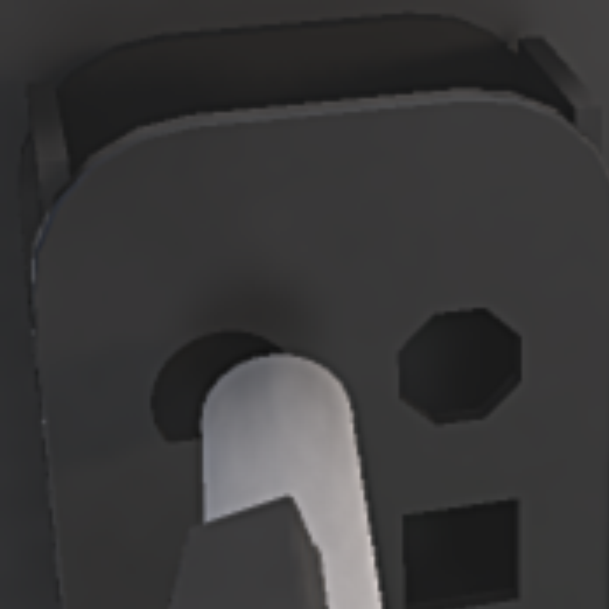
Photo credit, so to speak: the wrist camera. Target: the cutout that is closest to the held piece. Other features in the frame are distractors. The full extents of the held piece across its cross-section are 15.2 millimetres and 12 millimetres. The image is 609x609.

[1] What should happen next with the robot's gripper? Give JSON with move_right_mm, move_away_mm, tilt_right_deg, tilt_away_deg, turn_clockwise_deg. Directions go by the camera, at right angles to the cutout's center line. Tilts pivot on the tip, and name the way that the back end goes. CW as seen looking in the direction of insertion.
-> {"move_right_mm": -4.4, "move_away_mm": 0.9, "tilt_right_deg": 7, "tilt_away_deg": -1, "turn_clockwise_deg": 17}
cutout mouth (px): (225, 397)
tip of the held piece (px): (276, 419)
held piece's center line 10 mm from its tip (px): (281, 474)
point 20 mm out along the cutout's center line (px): (253, 494)
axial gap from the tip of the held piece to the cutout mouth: 9.2 mm
